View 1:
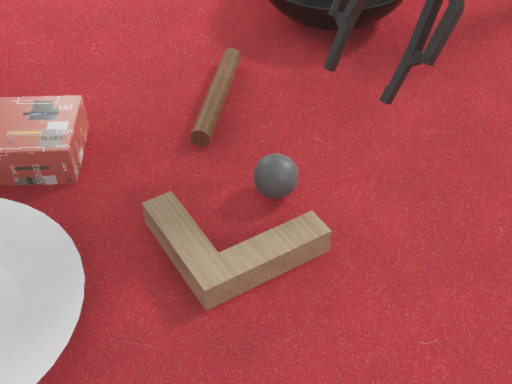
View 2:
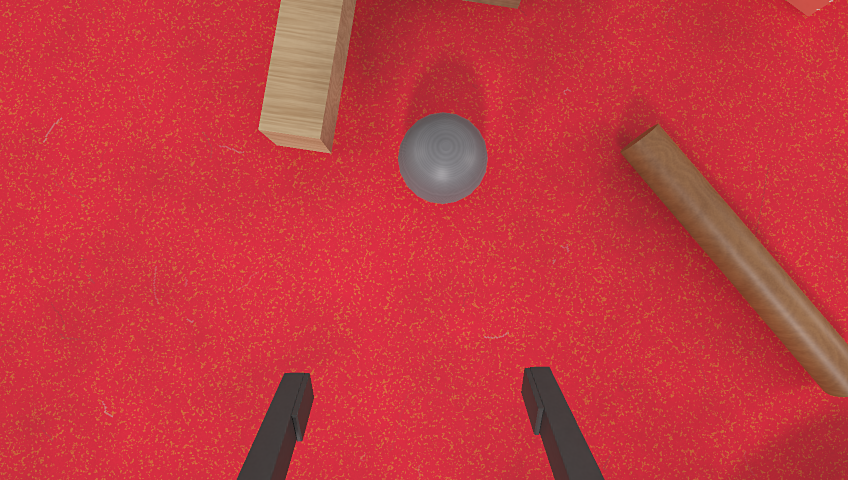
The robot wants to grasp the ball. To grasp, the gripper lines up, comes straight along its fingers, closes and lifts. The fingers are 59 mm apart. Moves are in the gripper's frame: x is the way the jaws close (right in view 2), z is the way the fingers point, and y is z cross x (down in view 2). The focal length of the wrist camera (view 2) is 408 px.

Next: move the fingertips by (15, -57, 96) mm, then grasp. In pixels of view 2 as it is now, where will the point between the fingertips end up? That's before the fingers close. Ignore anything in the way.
(449, 112)

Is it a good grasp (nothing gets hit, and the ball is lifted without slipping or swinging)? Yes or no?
No
